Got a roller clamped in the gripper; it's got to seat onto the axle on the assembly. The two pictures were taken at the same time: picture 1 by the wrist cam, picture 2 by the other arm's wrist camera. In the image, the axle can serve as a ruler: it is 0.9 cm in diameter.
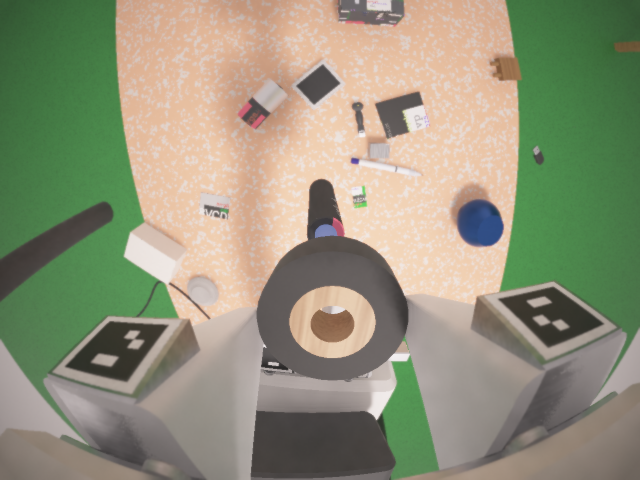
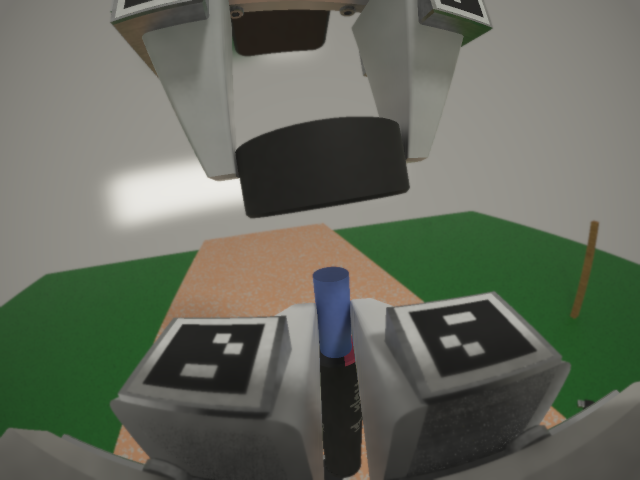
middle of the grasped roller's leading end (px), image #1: [332, 297]
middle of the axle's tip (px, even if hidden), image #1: [328, 262]
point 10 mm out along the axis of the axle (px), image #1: [330, 278]
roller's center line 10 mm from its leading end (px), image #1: [332, 316]
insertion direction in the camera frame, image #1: [-0.02, -0.41, 0.91]
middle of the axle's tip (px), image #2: [330, 273]
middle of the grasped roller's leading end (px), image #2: [328, 203]
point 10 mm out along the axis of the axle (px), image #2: [327, 234]
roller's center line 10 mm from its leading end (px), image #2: [320, 159]
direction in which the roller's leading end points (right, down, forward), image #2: [0.17, 0.97, 0.16]
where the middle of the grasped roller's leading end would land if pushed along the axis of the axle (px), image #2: [333, 276]
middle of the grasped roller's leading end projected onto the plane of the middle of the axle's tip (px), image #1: [329, 266]

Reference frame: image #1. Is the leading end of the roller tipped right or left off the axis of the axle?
right

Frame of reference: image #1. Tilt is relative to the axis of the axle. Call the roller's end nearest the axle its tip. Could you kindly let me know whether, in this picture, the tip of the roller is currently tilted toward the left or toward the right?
The tip is tilted toward the right.

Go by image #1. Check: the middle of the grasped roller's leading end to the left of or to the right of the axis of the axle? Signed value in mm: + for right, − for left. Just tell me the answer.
0

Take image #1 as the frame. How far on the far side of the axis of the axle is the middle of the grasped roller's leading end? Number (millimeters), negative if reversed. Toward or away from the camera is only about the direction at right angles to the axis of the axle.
+2

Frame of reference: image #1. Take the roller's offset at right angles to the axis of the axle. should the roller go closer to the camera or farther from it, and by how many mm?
closer to the camera, 2 mm

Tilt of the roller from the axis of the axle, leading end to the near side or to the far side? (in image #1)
far side
